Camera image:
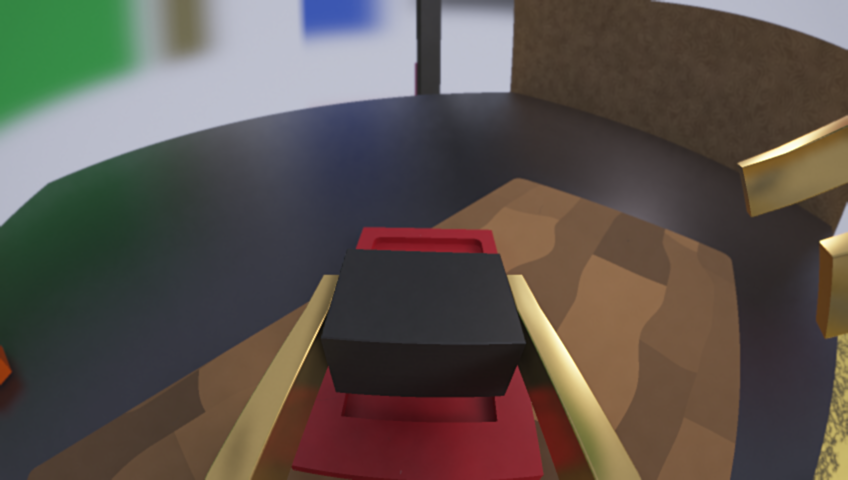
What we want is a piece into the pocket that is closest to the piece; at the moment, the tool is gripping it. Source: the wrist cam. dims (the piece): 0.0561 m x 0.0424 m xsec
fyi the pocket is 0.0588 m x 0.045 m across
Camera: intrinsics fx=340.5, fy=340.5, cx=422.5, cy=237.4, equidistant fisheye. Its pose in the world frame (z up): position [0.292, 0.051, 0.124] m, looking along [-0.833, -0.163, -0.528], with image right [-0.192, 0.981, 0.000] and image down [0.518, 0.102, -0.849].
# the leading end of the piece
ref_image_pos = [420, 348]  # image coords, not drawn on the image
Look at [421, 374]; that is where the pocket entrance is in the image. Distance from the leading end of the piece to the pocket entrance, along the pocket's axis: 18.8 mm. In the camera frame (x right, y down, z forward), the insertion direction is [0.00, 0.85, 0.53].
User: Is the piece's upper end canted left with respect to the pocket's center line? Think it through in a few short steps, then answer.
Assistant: Bottom at [420, 348]
20 mm back along its center line: [423, 311]
If it were straight, that would be at [420, 310]
The difference has a component of 2.4 px right
At about 3.04 px/mm, that's 2.4 / 3.04 = 0.8 mm
Its upper end leans asin(0.8 / 20) = 2° that way, so its bottom points left
Answer: no
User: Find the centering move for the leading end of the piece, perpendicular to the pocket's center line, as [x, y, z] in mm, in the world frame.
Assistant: [-1.5, -0.3, 0.0]
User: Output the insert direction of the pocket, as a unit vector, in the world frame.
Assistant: [0.00, 0.00, -1.00]
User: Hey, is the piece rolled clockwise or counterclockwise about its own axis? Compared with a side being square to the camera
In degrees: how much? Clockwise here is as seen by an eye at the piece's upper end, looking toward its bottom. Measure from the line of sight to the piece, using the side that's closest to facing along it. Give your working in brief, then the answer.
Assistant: Across its bottom, its midline runs from [345, 345] to [495, 348]
Square to the camera, that would run from [346, 342] to [495, 351]
So it's rolled about 2° counterclockwise
Answer: counterclockwise, 2 degrees
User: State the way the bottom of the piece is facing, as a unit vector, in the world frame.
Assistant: [-0.01, -0.04, -1.00]
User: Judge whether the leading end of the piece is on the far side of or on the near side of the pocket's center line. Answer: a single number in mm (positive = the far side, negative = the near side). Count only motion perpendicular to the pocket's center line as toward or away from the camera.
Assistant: -1.5
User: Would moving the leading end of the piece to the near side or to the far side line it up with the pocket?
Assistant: far side
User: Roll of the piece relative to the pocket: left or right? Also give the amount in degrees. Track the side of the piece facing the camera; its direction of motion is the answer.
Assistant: right, 2 degrees
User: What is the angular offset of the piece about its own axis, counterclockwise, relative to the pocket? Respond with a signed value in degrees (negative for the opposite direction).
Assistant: 2
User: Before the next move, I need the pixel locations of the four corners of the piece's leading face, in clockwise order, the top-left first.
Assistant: [353, 305], [487, 309], [504, 396], [336, 392]
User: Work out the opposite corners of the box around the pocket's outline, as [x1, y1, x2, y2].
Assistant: [340, 331, 497, 421]
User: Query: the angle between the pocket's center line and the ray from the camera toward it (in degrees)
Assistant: 35 degrees
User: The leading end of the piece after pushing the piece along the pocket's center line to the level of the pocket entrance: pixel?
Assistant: [421, 377]
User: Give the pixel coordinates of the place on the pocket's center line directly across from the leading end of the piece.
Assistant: [420, 345]
